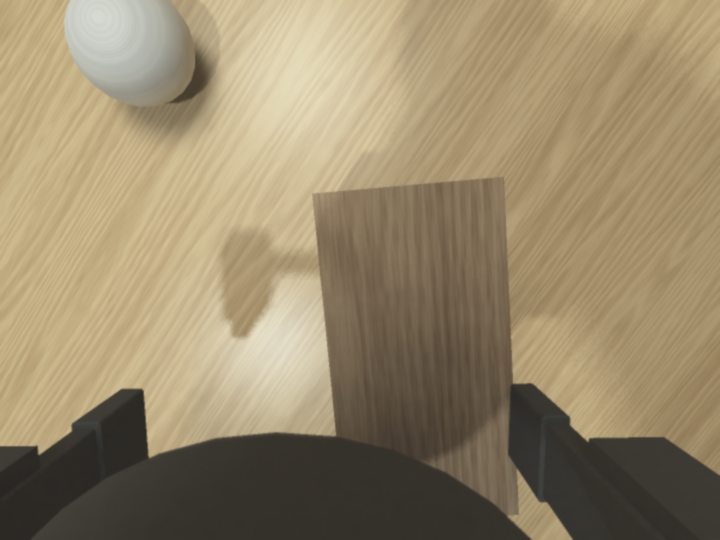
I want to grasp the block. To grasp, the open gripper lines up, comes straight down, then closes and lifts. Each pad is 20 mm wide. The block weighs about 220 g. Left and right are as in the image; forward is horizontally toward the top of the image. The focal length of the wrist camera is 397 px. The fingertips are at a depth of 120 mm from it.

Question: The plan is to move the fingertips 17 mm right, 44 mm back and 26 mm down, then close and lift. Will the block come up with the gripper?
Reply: No.

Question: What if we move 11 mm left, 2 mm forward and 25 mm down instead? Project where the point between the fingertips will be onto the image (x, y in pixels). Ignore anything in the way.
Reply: (303, 384)

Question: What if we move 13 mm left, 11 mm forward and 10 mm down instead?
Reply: (289, 374)

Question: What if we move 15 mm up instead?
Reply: (324, 450)

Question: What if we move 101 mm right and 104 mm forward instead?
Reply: (693, 59)

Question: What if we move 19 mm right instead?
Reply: (391, 422)

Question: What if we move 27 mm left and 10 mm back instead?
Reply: (241, 454)

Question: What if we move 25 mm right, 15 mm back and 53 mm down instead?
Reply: (394, 395)
